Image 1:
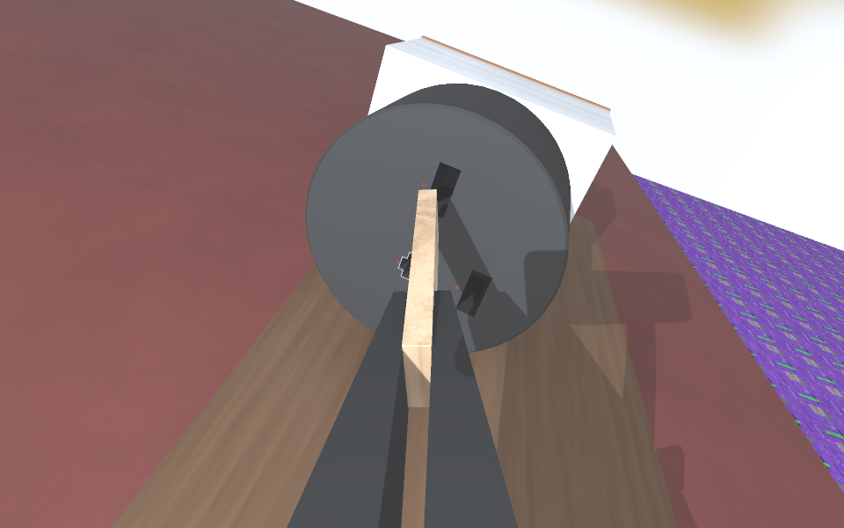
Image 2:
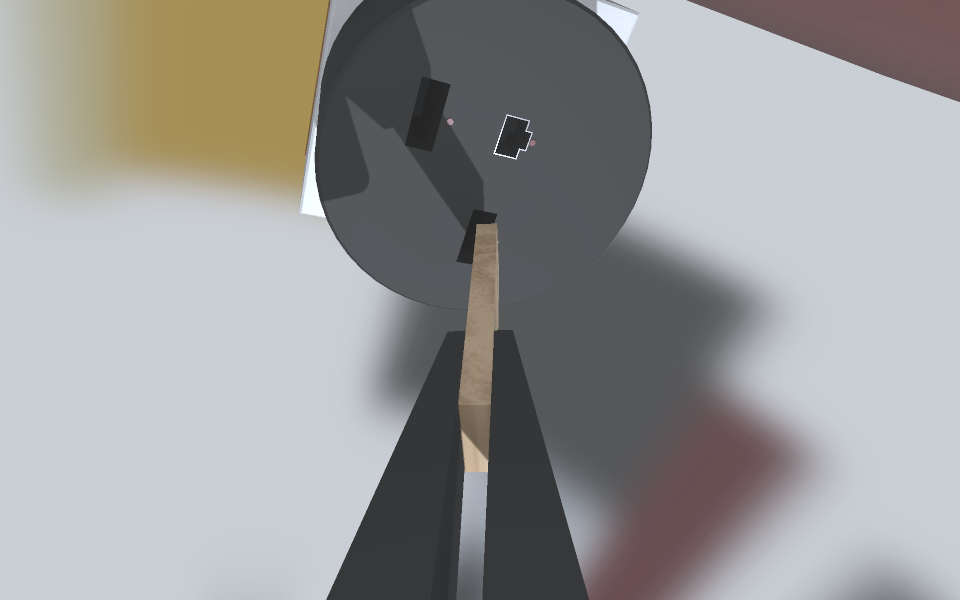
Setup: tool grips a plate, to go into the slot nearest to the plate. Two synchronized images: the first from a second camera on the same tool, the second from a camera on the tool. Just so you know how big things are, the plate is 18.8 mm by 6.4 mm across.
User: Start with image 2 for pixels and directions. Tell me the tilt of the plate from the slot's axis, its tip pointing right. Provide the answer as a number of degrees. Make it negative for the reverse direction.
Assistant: 11

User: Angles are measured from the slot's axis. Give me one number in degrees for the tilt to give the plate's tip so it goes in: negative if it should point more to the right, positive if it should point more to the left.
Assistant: +11°

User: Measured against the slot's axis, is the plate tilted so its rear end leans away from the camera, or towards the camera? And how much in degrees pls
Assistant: towards, 9°

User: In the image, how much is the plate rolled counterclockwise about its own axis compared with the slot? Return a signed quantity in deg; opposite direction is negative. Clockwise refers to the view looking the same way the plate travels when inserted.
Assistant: 21

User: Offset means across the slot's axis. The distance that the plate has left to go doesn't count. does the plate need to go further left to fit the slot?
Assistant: yes

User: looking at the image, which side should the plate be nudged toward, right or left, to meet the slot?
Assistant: left

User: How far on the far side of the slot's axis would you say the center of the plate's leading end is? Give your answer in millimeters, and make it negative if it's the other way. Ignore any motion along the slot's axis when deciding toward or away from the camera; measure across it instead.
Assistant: -3.2

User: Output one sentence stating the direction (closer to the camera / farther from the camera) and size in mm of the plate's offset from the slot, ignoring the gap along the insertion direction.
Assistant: The plate is 3.2 mm closer to the camera.
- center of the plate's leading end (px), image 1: [428, 213]
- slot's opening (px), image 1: [441, 190]
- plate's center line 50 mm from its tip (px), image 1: [424, 291]
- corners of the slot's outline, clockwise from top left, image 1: [439, 161], [461, 170], [442, 218], [422, 210]
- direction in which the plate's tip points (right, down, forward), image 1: [0.04, -0.52, 0.85]
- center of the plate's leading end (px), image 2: [488, 250]
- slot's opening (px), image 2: [476, 238]
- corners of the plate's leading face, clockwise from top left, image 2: [476, 223], [497, 223], [499, 275], [480, 276]
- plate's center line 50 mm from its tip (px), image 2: [483, 340]
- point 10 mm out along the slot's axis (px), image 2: [482, 253]
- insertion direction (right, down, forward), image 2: [-0.19, -0.58, 0.79]
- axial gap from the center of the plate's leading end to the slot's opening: 14.8 mm
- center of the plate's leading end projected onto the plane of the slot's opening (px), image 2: [479, 228]
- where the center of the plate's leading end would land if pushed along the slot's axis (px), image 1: [438, 199]
